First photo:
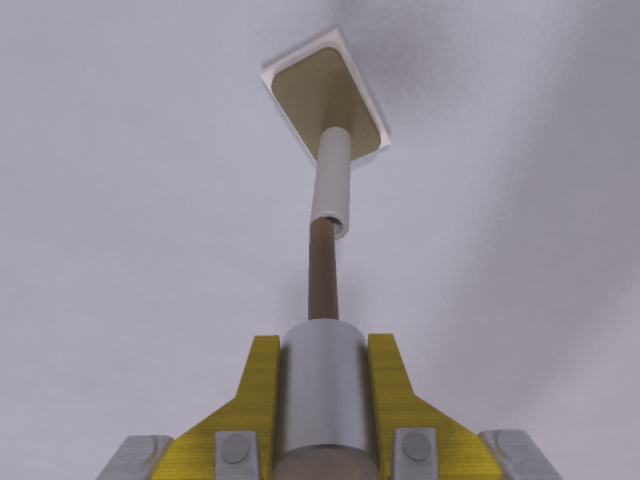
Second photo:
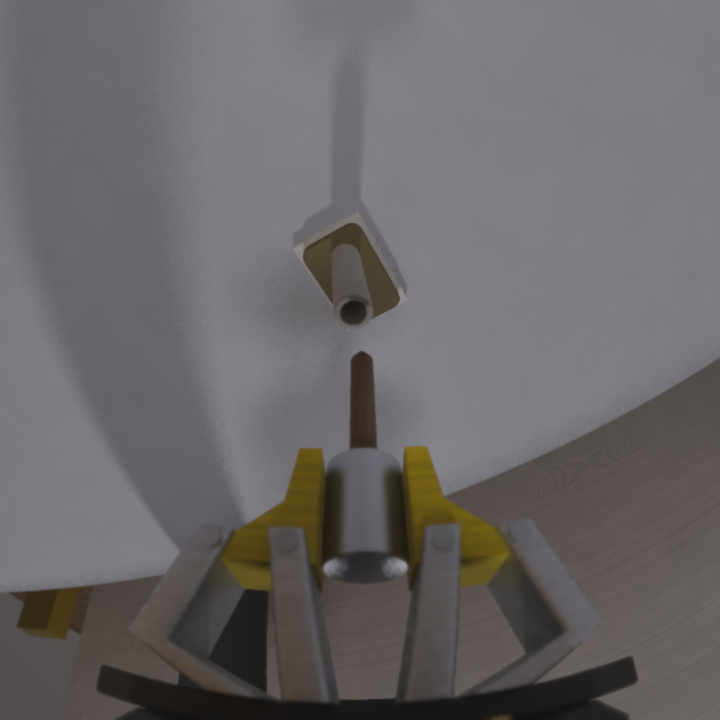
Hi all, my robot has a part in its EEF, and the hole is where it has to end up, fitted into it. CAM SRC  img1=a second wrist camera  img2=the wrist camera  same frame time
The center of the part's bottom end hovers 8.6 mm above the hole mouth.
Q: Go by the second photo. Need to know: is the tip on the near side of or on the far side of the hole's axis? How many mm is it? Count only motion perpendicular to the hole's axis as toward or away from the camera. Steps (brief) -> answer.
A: The second photo: tip at [361, 353], hole at [353, 313]
The first photo: tip at [321, 219], hole at [329, 227]
Let g be the gap along the axis, d the offset away from the second photo's camera, and s the offset to the right in the second photo
s ≈ 0.7 mm
In the second photo it looks 13.7 mm out along the axis: 0.46 g + 0.89 d = 13.7
In the first photo it looks -2.2 mm out along the axis: 0.66 g - 0.74 d + 0.12 s = -2.2
Solving: g = 8.7 mm, d = 10.9 mm
Answer: 10.9 mm to the far side
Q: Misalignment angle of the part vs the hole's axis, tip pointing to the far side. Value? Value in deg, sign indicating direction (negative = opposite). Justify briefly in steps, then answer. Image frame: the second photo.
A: If it were straight, the part would be seen about 33° from end-on
It's seen about 38° from end-on
Its rear end leans 38 - 33 = 5° to the far side, so its tip points to the near side
Answer: -5
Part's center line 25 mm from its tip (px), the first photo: [322, 275]
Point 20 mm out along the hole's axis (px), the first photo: [325, 271]
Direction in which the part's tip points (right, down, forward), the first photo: [-0.01, -0.62, 0.78]
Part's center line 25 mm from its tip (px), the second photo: [362, 407]
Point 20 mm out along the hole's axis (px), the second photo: [358, 344]
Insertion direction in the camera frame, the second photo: [-0.08, -0.56, 0.83]
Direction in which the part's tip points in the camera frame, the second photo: [-0.01, -0.62, 0.78]
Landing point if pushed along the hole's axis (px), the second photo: [359, 340]
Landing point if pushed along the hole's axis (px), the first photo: [323, 202]
